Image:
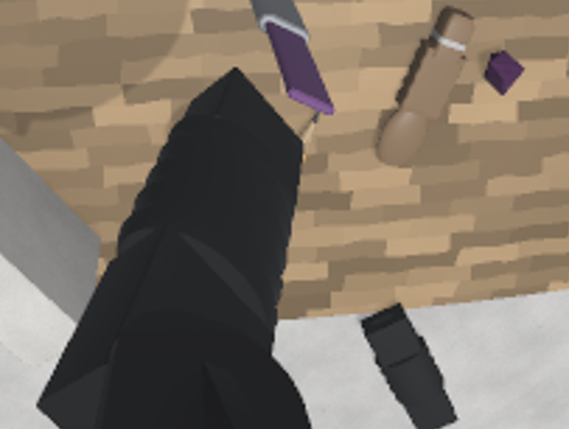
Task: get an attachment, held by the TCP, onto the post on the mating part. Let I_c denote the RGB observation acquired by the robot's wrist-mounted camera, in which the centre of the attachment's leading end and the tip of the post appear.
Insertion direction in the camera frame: [0.02, -0.44, 0.90]

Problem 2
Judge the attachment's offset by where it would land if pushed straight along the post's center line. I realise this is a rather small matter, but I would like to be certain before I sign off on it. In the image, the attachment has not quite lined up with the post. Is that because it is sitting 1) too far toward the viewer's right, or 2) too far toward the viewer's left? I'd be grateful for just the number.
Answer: 2

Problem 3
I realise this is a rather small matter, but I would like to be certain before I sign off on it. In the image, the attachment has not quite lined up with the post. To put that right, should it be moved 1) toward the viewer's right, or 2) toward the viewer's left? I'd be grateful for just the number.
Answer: 1
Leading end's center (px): [247, 123]
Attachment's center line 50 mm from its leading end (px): [206, 257]

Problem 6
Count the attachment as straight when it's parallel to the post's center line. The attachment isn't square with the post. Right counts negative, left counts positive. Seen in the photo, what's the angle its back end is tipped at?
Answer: 11°
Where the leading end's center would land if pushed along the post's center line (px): [245, 110]

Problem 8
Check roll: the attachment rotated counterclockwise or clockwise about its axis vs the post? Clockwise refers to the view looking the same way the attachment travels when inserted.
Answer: Clockwise

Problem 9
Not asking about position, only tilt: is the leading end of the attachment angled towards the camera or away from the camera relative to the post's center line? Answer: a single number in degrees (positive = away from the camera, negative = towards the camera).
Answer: 8

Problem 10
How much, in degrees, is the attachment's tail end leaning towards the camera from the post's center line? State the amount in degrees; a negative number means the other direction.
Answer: 8
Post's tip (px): [312, 103]
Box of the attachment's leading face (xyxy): [188, 64, 306, 179]
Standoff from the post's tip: 6.1 mm
